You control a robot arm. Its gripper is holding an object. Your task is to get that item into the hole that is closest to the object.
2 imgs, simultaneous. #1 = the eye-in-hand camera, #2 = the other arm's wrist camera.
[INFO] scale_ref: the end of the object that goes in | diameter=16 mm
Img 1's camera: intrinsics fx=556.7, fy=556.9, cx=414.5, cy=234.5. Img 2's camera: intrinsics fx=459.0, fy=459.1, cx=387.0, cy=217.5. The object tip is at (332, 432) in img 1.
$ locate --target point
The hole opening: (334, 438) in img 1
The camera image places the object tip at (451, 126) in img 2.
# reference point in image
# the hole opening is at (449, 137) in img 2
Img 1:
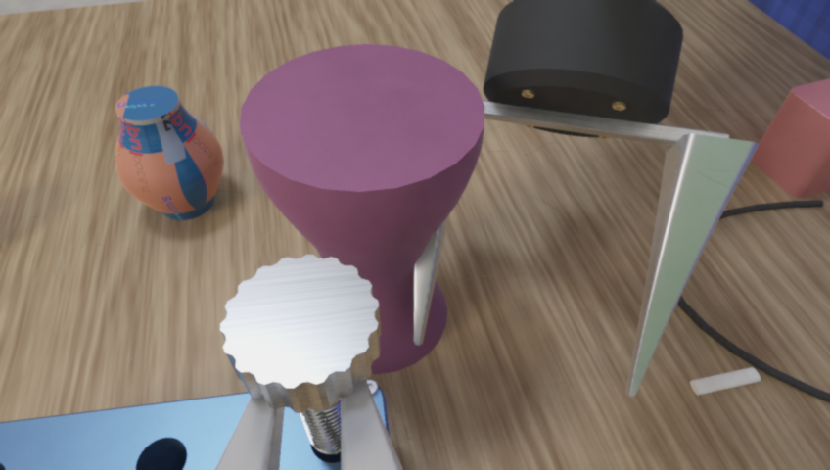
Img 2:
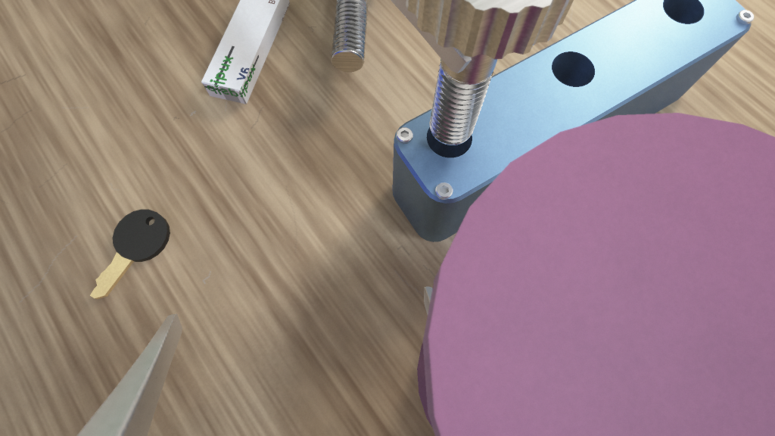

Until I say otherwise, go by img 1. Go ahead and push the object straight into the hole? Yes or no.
Yes. It's lined up and straight, so guide it straight in.
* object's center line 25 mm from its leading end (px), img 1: (323, 400)
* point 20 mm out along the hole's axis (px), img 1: (328, 414)
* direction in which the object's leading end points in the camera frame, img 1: [0.00, 0.66, 0.75]
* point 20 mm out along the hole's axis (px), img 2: (457, 106)
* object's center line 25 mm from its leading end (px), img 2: (462, 83)
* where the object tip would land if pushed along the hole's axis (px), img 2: (448, 136)
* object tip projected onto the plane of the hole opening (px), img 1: (334, 439)
